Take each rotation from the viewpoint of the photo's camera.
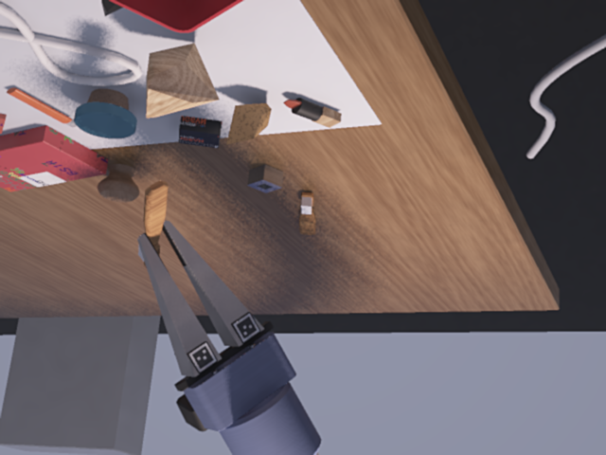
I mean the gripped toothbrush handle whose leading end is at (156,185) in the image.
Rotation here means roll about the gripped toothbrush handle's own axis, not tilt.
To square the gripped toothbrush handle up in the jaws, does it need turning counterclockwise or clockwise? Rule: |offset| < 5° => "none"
none
